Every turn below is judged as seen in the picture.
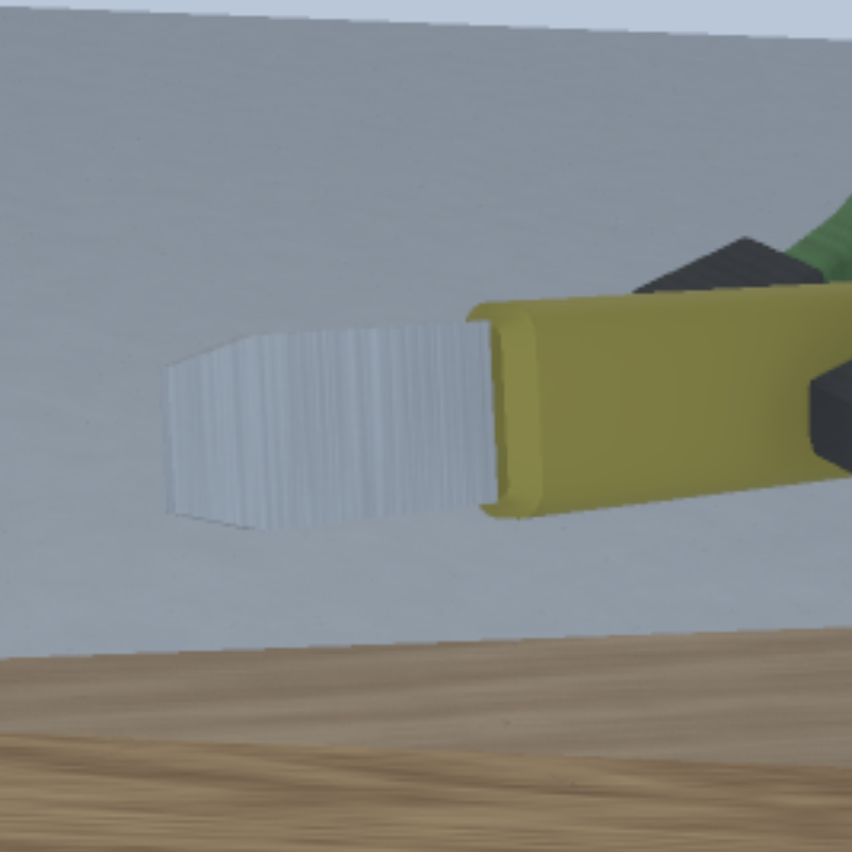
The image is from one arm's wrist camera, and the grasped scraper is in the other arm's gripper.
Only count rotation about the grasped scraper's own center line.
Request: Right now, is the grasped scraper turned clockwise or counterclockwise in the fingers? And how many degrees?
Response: 22 degrees counterclockwise
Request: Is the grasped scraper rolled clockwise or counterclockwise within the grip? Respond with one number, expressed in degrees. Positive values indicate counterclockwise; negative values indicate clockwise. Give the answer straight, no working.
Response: 22
